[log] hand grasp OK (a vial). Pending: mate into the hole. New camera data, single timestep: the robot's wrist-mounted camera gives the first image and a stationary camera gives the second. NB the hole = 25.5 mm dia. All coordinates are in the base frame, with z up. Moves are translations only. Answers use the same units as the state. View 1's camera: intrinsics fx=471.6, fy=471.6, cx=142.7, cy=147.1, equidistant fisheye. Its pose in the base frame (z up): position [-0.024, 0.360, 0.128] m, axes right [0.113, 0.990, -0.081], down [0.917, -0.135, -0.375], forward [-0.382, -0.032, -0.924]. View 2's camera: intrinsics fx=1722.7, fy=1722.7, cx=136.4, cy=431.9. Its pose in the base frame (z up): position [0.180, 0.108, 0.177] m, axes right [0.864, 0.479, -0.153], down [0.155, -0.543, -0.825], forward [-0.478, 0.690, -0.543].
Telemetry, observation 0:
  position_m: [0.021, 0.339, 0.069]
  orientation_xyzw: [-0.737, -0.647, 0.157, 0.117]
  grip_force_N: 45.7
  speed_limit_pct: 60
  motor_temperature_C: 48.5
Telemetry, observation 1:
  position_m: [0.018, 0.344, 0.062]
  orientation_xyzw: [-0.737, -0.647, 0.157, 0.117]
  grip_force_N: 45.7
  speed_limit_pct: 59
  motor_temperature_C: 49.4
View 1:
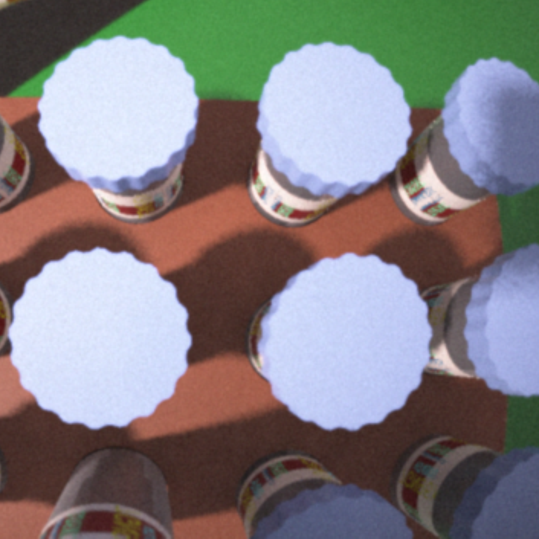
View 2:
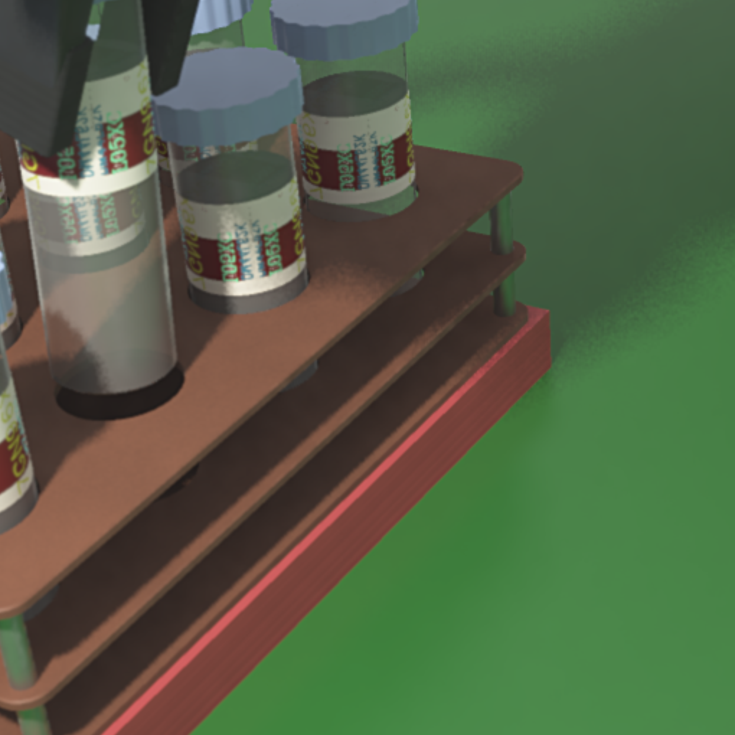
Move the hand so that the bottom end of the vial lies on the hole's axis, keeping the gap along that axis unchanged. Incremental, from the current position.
[0.001, -0.001, 0.000]

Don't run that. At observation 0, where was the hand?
[0.021, 0.339, 0.069]

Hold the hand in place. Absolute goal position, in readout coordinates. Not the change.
[0.018, 0.344, 0.062]
